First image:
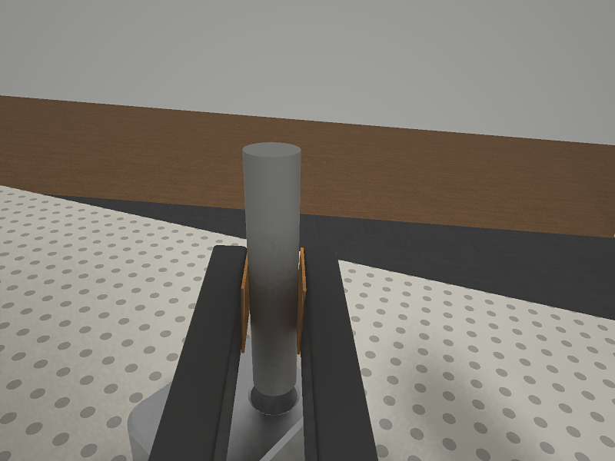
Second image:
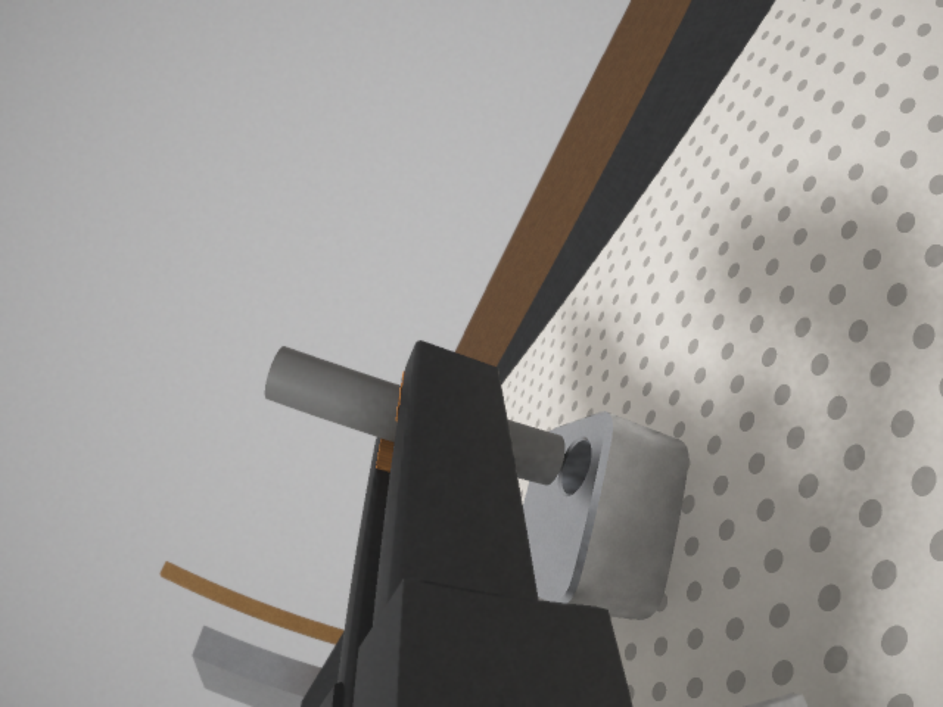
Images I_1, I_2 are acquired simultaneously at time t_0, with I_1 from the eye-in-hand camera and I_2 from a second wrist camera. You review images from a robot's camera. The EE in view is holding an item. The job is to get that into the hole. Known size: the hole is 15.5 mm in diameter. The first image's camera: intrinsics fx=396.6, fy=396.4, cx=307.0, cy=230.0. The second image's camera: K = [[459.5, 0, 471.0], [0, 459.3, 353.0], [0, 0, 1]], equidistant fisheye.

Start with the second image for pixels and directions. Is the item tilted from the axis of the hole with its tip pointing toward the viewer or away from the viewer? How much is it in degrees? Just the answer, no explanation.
1.5° toward

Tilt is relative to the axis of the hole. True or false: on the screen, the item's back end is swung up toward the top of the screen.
False

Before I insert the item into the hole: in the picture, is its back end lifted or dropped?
Dropped
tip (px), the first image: (274, 378)
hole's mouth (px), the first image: (274, 393)
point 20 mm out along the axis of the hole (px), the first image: (276, 346)
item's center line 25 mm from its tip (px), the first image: (274, 316)
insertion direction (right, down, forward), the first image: [-0.08, 0.90, 0.43]
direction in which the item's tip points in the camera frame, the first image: [-0.03, 0.90, 0.44]
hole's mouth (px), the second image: (573, 466)
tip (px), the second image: (552, 460)
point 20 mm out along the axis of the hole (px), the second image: (508, 444)
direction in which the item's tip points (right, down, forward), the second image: [0.94, 0.32, 0.16]
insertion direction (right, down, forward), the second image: [0.92, 0.36, 0.18]
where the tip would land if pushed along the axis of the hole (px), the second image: (574, 467)
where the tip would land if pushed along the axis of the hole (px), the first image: (274, 393)
